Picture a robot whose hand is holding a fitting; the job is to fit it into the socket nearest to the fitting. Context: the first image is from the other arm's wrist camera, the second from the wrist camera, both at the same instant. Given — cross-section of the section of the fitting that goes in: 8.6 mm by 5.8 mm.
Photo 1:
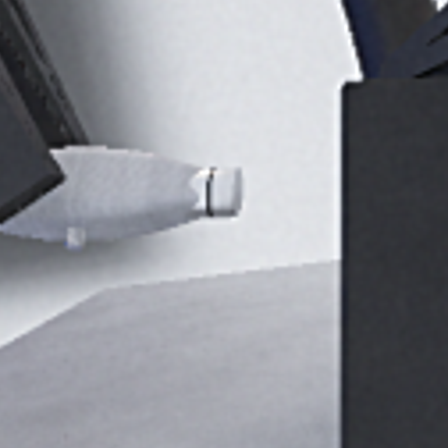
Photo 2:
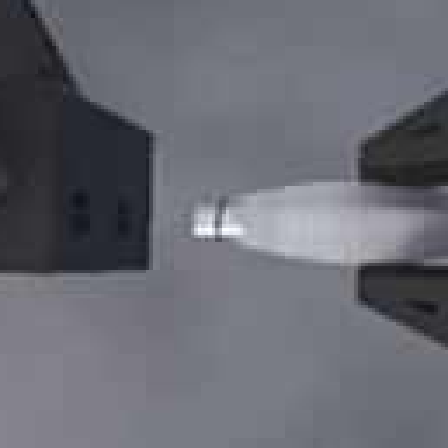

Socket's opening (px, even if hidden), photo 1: (358, 193)
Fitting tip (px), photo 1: (238, 192)
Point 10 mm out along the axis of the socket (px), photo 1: (293, 194)
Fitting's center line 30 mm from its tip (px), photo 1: (51, 194)
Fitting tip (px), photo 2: (199, 218)
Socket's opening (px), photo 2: (81, 214)
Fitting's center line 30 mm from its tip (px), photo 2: (393, 222)
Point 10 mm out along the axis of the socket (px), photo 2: (144, 215)
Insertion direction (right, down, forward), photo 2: [-1.00, -0.02, 0.04]
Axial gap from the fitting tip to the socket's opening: 18.7 mm
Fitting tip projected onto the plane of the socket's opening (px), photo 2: (80, 216)
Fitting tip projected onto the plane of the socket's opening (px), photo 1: (358, 190)
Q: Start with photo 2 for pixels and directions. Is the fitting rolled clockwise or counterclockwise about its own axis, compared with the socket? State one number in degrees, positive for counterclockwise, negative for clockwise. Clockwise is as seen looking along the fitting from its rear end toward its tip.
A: 26.8
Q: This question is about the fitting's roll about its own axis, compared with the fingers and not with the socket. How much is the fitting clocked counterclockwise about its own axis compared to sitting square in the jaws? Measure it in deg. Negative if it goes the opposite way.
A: 26.8
